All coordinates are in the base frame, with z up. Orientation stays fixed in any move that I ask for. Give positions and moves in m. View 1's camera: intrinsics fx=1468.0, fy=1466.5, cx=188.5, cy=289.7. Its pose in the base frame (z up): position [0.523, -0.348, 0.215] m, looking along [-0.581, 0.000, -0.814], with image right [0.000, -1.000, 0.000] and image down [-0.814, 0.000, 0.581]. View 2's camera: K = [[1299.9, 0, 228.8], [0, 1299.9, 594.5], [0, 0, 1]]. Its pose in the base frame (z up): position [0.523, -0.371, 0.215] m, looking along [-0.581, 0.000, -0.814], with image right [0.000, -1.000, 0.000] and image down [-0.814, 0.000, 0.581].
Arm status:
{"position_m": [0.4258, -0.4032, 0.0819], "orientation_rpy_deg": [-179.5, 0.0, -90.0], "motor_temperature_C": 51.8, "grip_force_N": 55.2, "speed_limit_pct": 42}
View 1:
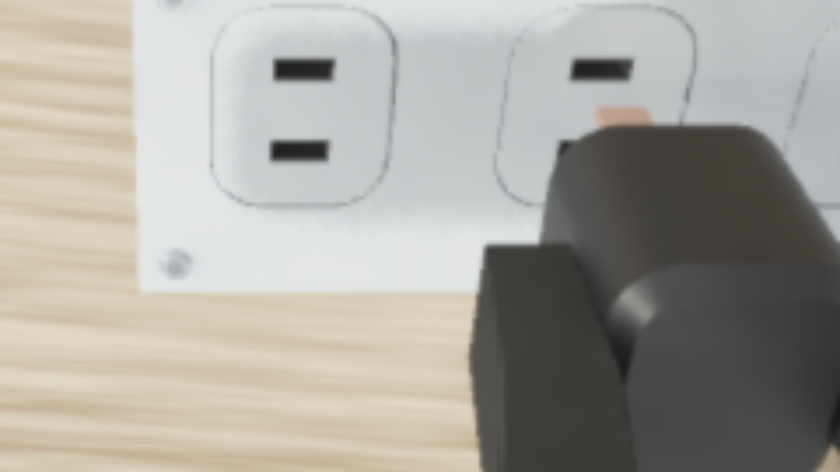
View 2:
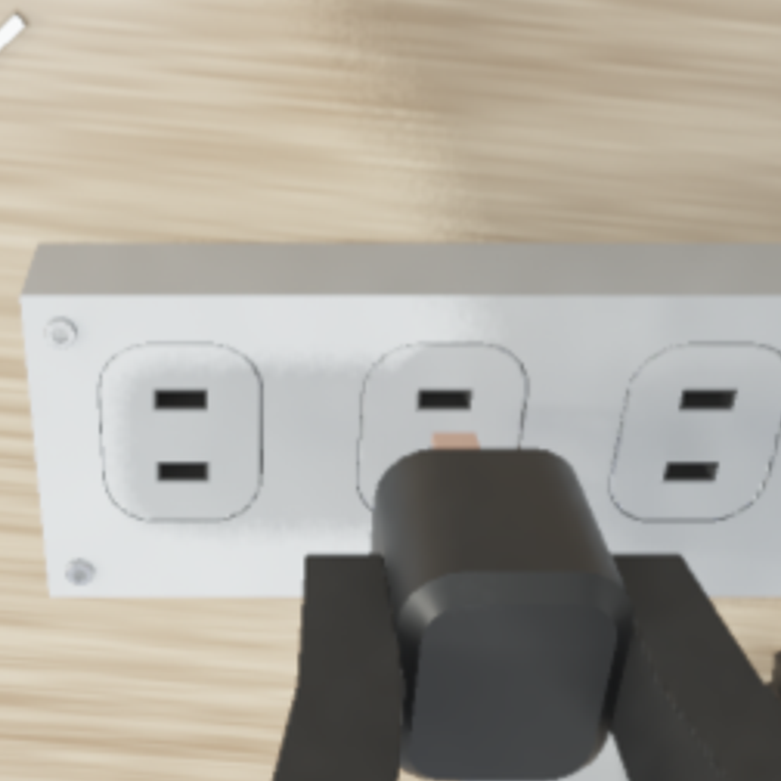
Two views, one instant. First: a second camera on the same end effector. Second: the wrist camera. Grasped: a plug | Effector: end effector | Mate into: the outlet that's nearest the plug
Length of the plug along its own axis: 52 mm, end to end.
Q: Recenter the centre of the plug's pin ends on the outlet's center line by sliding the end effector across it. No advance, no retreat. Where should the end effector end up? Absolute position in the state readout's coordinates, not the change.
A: [0.4260, -0.4034, 0.0819]
